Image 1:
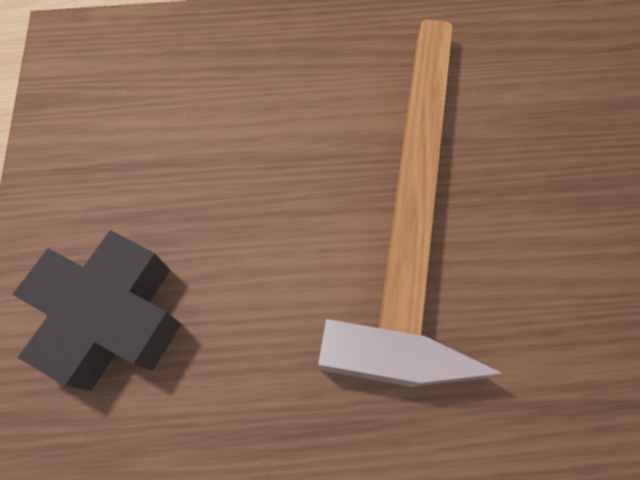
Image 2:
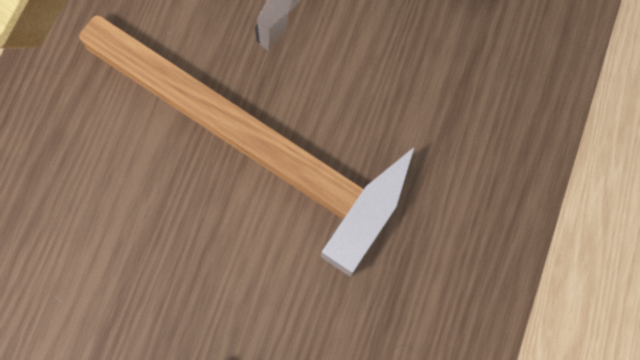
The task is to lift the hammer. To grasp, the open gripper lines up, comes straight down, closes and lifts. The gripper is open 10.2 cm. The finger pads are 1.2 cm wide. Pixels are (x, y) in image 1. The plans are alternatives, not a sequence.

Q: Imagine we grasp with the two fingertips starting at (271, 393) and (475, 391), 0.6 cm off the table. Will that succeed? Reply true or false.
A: false

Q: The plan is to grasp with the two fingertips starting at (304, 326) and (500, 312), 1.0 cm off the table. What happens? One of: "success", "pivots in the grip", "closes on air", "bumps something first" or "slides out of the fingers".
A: success

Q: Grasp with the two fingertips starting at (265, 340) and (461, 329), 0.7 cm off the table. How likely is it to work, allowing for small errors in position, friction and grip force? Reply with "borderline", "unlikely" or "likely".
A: likely

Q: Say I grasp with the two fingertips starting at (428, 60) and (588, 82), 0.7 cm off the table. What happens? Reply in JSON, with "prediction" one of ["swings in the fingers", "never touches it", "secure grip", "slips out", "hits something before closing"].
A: {"prediction": "hits something before closing"}

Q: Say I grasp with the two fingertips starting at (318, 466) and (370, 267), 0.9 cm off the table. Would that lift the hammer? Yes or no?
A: Yes

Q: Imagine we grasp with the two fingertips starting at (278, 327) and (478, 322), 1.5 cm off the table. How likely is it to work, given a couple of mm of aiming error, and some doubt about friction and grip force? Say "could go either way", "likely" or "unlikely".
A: could go either way

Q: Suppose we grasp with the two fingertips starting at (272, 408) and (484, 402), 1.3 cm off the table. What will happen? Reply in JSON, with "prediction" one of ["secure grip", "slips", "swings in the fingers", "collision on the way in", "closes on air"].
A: {"prediction": "closes on air"}

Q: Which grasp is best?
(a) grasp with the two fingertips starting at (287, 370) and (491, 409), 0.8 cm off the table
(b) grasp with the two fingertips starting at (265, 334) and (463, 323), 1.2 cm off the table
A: (b)

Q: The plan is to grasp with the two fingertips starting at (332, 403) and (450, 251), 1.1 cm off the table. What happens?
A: It's held firmly, and lifts cleanly.

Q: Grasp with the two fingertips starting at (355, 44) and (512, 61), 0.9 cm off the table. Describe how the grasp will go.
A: It swings in the fingers, since they grip too far from its center of mass.

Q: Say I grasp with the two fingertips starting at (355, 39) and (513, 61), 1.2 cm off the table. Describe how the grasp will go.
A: It swings in the fingers, since they grip too far from its center of mass.

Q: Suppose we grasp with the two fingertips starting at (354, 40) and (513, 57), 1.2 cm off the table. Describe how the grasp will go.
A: It swings in the fingers, since they grip too far from its center of mass.
